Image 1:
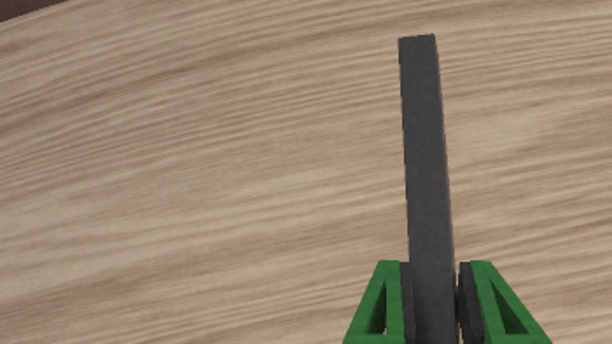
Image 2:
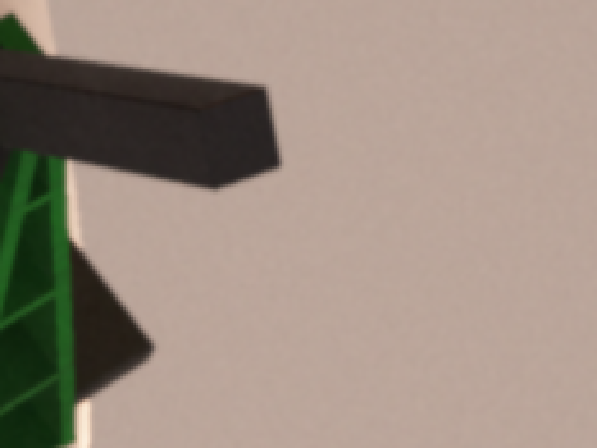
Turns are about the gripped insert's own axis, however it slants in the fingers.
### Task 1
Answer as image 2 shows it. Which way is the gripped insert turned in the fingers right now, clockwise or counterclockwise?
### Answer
Clockwise
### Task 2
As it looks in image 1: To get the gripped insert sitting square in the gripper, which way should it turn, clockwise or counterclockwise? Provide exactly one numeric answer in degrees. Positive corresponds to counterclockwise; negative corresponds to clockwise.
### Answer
-11
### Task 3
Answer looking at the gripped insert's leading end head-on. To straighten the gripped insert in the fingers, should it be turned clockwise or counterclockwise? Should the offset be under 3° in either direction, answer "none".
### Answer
Counterclockwise
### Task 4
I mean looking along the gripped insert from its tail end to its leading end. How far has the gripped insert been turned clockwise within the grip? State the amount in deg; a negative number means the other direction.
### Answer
-11
